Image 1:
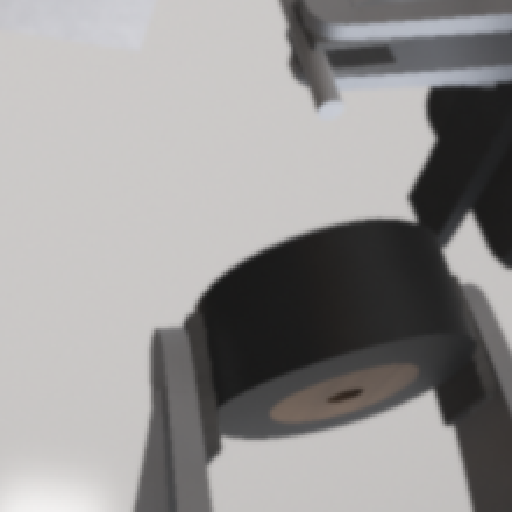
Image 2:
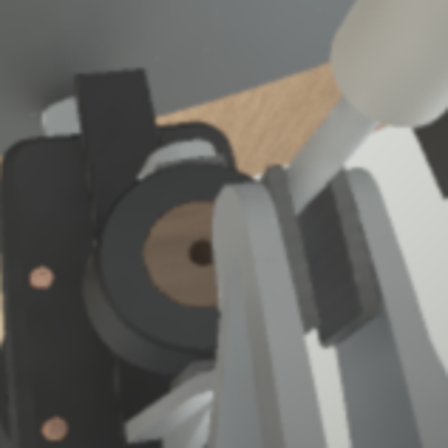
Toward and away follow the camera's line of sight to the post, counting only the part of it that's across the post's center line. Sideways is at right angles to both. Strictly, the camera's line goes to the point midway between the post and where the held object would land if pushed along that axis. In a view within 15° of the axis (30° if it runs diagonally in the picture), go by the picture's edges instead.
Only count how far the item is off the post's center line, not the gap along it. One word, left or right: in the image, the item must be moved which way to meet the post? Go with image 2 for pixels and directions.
left

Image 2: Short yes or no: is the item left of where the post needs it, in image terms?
No

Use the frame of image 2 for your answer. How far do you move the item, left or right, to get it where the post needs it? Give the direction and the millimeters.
3 mm left

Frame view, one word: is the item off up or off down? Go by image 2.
up

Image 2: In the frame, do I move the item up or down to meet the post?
down

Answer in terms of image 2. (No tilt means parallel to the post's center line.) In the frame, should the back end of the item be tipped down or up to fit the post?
up

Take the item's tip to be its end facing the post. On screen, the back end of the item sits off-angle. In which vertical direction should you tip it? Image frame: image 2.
Up

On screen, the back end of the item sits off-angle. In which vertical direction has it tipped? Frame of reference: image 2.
Down
